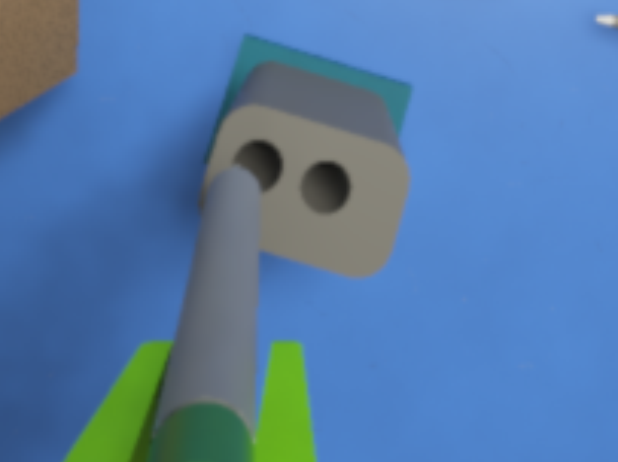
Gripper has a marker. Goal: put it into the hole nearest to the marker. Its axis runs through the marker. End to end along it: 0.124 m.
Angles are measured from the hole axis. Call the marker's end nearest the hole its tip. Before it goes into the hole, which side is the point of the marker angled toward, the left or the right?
It's angled toward the left.
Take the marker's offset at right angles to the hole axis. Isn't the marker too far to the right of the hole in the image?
No
